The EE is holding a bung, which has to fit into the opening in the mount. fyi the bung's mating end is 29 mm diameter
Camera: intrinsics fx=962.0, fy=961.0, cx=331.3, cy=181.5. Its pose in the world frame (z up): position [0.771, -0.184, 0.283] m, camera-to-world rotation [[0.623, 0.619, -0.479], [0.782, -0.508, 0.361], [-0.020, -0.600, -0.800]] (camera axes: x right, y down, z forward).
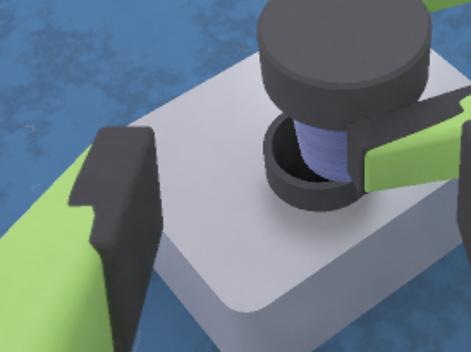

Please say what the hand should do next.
Move the bung 7.7 mm left and 23.3 mm farther from the camera. Then guide it straight in.
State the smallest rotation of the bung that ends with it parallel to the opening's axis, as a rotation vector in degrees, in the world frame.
[1, 1, 0]
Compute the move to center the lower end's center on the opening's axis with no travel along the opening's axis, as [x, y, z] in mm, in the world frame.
[-23.2, 7.9, 0.0]
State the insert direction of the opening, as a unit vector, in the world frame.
[0.00, 0.00, -1.00]
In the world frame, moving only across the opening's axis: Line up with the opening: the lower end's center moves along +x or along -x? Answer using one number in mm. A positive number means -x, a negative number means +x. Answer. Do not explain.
+23.2
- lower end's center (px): (347, 145)
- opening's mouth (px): (319, 143)
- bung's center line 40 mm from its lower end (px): (344, 34)
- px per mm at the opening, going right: 3.3
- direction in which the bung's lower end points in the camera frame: [0.03, 0.62, 0.78]
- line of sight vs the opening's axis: 39.2°
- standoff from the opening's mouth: 27.6 mm
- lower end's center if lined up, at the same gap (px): (316, 81)
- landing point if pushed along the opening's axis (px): (347, 205)
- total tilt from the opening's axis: 1.6°
